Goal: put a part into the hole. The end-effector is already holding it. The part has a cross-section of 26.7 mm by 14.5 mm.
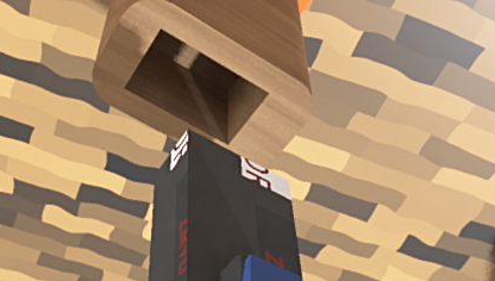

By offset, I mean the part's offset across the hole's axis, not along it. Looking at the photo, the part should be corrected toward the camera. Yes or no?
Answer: Yes
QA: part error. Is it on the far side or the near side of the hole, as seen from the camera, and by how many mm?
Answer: Far side, 8 mm
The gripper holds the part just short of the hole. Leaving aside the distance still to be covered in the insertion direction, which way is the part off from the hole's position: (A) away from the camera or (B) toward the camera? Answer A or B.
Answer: A
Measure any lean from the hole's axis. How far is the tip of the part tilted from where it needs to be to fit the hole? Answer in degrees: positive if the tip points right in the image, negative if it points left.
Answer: -2°
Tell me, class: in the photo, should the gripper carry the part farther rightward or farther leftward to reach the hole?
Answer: It should carry it farther leftward.
